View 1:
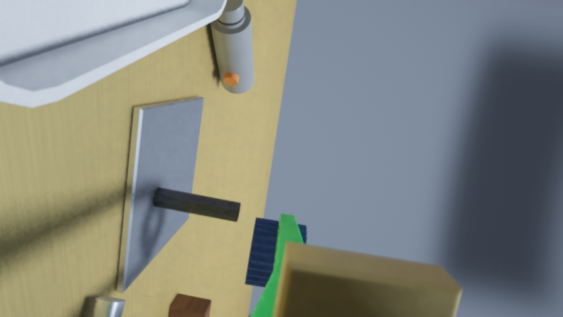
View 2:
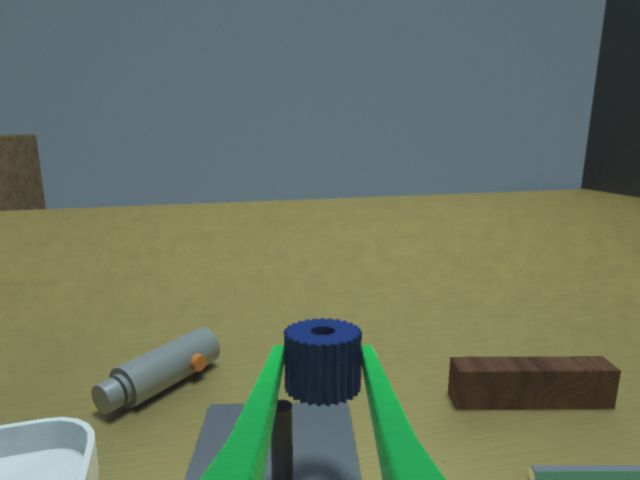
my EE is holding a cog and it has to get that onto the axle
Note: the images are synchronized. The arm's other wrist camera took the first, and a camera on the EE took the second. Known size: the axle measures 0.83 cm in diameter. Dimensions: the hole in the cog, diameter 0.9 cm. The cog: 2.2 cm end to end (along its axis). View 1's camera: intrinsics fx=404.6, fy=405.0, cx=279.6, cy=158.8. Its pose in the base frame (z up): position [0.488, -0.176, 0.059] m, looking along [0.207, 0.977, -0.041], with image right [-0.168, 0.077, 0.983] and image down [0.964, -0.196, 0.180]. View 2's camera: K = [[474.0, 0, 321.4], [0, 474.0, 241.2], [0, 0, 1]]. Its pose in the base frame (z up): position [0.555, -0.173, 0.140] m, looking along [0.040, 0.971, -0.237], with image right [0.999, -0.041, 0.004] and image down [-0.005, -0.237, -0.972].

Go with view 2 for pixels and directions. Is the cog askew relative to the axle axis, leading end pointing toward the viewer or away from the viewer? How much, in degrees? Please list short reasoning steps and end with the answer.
If it were straight, the cog would be seen about 59° from end-on
It's seen about 63° from end-on
Its tail end leans 63 - 59 = 4° away from the viewer, so its leading end points toward the viewer
=> 4 degrees toward

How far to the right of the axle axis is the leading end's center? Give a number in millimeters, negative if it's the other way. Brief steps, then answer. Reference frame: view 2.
Leading end at [322, 387], axle at [281, 405]
Gap along the axis ≈ 7.6 mm
Pushed straight on, it lands at [322, 405]
Its miss has a component of 41.7 px to the right
Scale that way ≈ 2.69 px/mm
Offset = 41.7 / 2.69 = 15.5 mm
=> 15.5
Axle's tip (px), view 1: [238, 212]
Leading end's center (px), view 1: [250, 250]
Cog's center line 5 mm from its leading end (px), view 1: [262, 251]
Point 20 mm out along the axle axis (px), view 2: [280, 356]
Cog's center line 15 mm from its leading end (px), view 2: [322, 348]
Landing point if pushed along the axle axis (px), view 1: [232, 246]

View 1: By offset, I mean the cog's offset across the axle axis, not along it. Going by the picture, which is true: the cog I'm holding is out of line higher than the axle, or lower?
lower

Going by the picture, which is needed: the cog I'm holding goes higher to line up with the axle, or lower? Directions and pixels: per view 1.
higher
